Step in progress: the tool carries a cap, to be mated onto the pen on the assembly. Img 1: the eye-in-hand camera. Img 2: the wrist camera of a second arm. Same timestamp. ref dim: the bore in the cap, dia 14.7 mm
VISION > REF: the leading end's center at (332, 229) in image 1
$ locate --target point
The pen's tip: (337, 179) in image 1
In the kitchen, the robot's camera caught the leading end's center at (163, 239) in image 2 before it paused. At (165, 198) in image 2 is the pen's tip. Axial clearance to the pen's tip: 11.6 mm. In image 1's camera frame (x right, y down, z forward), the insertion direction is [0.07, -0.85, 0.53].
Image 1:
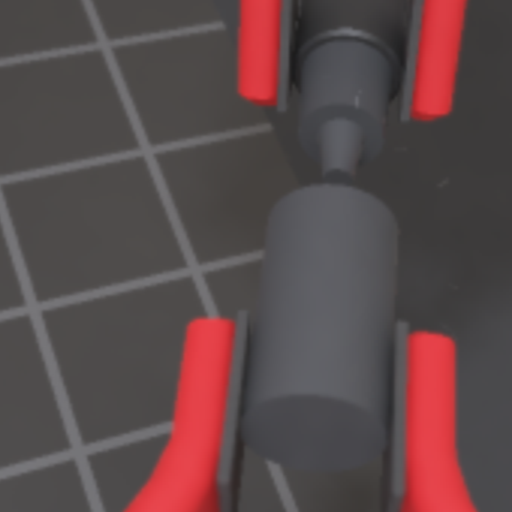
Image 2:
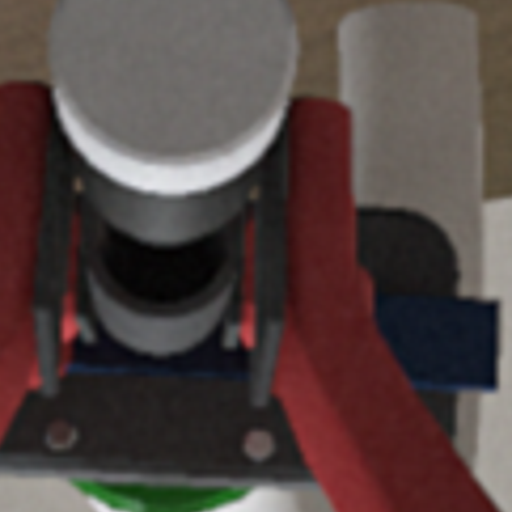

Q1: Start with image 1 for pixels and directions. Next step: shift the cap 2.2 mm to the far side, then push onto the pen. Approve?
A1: Yes. It's already straight, so go ahead.
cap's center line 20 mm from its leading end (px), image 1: (321, 347)
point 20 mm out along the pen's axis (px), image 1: (327, 287)
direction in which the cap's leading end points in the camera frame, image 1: [0.07, -0.85, 0.53]
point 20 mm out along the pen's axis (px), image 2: (163, 234)
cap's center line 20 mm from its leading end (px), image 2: (161, 269)
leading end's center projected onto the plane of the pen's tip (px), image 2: (164, 219)
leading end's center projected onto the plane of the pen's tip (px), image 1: (338, 168)
